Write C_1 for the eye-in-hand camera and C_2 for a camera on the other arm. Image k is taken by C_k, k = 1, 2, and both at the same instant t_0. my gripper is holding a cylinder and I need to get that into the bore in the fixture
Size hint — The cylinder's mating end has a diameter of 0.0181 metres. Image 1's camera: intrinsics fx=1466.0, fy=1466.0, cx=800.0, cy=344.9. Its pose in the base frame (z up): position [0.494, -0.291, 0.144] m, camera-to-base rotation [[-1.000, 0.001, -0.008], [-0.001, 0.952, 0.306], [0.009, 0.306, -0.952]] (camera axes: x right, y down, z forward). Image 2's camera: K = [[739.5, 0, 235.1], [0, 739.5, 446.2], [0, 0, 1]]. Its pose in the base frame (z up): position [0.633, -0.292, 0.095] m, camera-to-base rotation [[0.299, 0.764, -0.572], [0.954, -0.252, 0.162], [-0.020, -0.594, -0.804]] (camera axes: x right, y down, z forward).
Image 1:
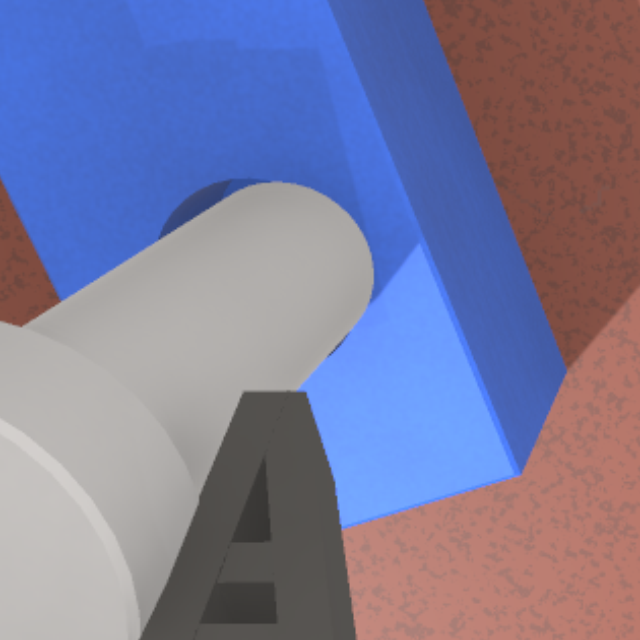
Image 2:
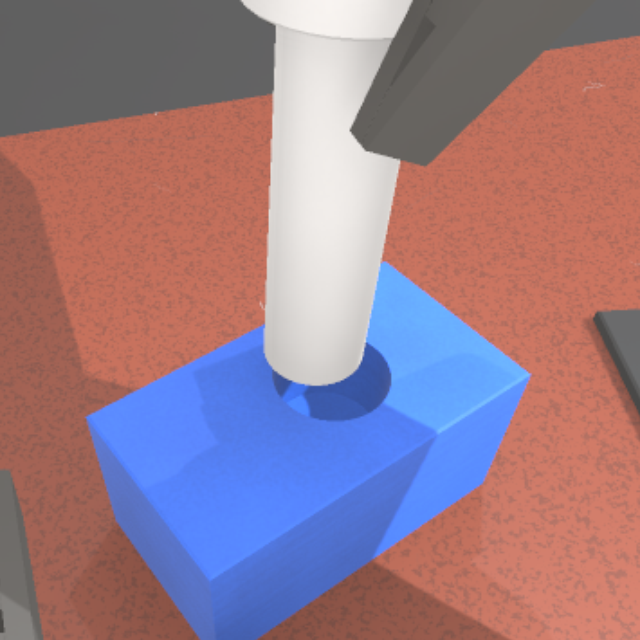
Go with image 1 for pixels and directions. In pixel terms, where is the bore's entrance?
(257, 279)
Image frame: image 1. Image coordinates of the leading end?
(291, 262)
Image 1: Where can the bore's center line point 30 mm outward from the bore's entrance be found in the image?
(138, 370)
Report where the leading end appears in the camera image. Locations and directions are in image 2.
(312, 356)
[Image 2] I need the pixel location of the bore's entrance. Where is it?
(331, 374)
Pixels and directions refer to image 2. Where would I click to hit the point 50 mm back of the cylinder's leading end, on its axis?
(342, 89)
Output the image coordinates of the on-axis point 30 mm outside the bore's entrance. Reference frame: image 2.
(348, 241)
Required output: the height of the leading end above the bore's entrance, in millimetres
1 mm
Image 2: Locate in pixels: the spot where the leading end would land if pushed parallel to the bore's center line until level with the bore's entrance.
(312, 361)
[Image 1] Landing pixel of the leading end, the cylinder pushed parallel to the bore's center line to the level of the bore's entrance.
(296, 259)
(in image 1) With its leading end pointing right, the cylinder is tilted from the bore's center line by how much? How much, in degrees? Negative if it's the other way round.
0
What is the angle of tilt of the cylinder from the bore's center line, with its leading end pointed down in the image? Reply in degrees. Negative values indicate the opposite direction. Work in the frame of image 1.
-1
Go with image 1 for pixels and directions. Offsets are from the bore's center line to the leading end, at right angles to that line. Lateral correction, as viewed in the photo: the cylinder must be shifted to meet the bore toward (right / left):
Left
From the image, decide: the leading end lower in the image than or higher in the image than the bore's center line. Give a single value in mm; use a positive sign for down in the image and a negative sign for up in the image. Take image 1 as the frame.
-2
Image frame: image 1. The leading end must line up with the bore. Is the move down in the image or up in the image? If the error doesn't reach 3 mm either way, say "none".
none
